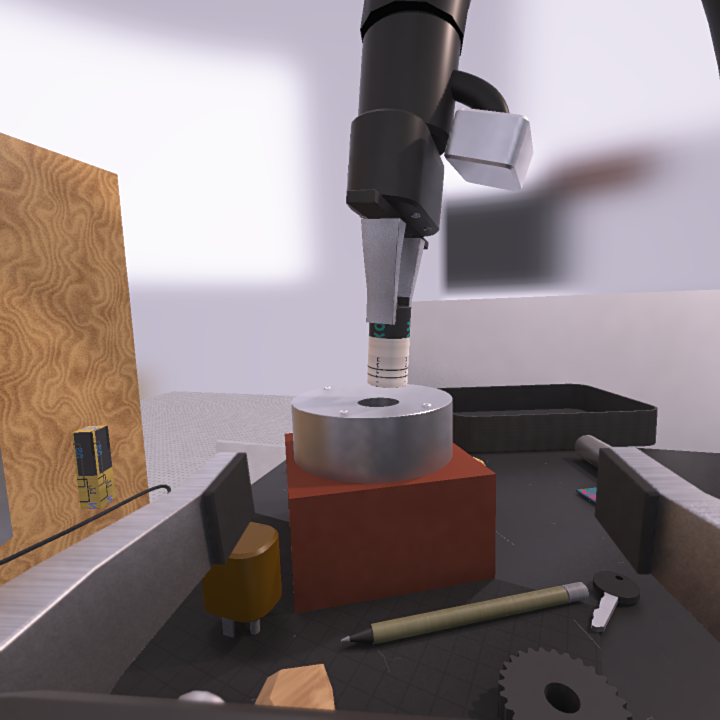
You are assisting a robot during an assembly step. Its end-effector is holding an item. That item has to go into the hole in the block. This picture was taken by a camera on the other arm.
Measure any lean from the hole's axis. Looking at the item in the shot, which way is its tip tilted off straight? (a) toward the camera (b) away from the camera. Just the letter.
b
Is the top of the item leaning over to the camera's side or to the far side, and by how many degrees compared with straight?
To the camera's side, 4 degrees.
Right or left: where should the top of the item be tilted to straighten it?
left
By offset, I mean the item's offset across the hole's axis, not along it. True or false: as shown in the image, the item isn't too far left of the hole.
True
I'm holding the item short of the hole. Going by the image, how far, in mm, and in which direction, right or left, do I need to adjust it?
6 mm, left
